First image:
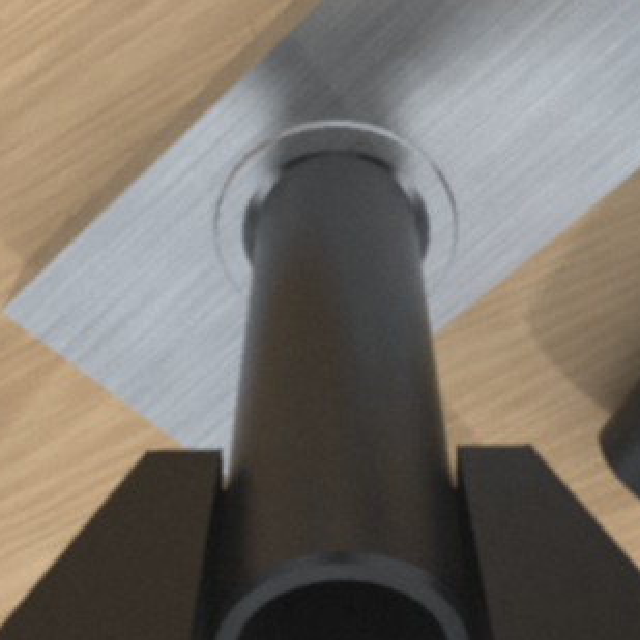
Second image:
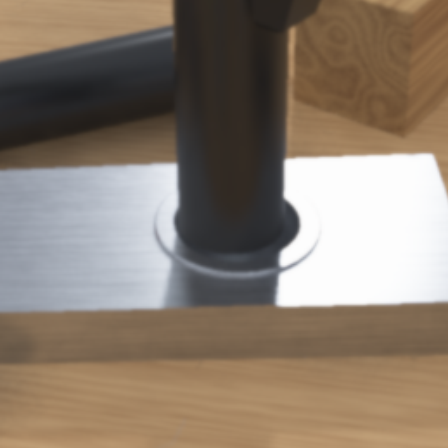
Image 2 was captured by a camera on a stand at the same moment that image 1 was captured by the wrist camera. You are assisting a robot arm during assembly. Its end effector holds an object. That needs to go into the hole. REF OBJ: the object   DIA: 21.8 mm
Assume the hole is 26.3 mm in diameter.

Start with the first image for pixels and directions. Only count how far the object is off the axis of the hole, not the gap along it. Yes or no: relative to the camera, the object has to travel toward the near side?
No

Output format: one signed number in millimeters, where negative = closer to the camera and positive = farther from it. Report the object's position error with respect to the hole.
-1.8
